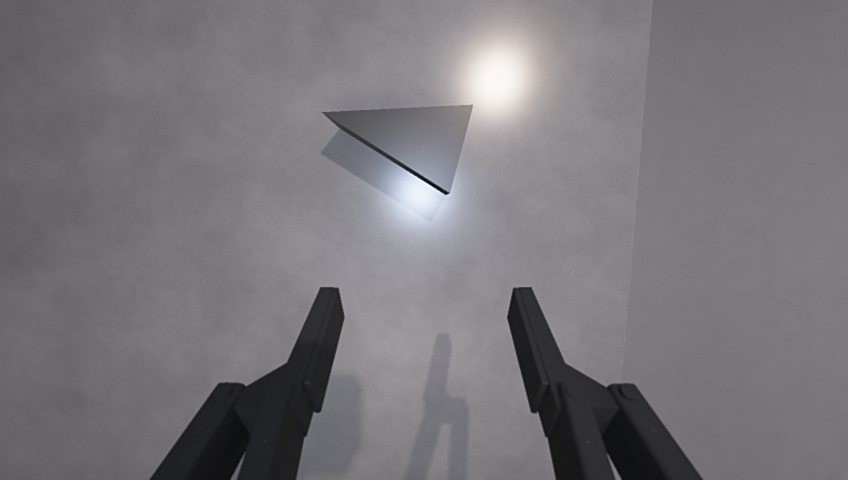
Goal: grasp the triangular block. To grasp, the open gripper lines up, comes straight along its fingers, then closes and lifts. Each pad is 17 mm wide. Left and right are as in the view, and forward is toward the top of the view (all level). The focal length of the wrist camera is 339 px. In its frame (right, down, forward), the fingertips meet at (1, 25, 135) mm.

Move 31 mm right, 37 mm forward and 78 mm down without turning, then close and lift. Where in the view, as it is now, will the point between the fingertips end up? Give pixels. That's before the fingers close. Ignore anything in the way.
(476, 207)

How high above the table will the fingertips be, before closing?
20 mm

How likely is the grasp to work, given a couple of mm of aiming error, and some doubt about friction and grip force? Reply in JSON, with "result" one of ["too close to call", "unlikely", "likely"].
{"result": "unlikely"}
